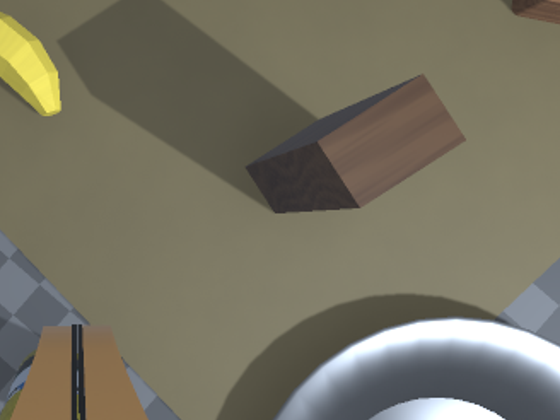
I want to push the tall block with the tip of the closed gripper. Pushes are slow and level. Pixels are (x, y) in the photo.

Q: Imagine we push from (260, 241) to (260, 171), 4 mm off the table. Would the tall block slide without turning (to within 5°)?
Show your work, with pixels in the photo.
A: In the photo, it goes mostly up.
The center of mass is at (336, 155). Projected to the push's height, it's at (300, 165).
The push's line passes left of the center of mass.
Pushing up, left of the center of mass, turns it clockwise.
Answer: No
